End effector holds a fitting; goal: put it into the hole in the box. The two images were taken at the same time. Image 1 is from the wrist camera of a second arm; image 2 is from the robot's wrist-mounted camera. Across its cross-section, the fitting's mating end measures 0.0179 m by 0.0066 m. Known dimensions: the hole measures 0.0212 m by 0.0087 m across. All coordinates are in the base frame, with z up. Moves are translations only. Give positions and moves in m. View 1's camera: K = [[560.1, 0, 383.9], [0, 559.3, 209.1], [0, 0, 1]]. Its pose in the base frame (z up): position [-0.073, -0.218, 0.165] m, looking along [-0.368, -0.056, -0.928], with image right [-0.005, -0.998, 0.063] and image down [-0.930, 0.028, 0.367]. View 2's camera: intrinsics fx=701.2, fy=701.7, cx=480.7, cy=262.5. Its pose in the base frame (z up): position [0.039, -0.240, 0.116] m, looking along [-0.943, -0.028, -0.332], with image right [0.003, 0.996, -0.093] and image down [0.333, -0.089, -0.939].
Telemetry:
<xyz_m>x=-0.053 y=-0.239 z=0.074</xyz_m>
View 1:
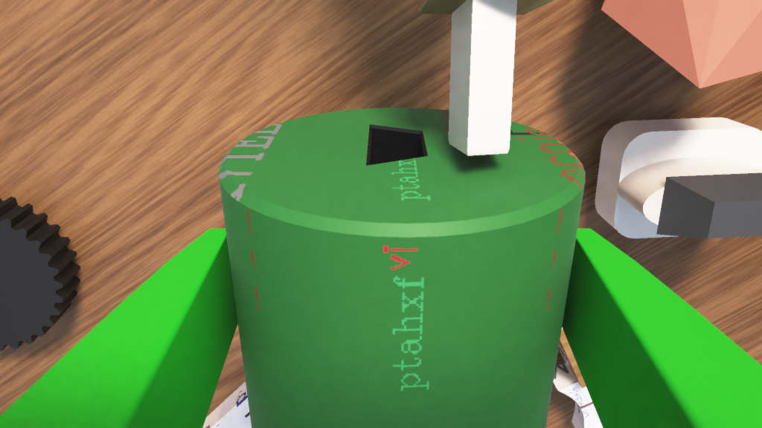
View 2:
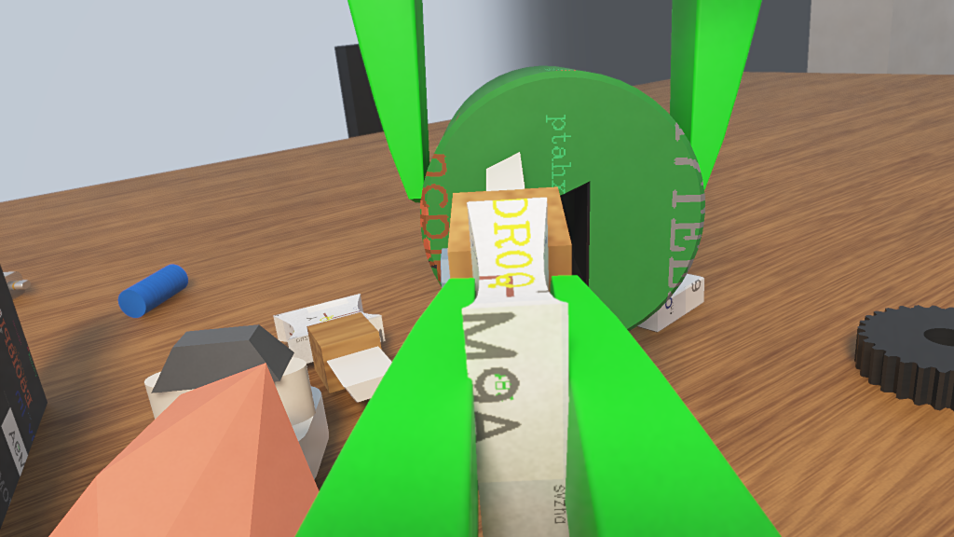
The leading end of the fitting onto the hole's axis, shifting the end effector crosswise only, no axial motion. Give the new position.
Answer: x=-0.052 y=-0.227 z=0.064
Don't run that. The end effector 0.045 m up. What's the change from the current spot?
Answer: x=0.000 y=0.000 z=0.045
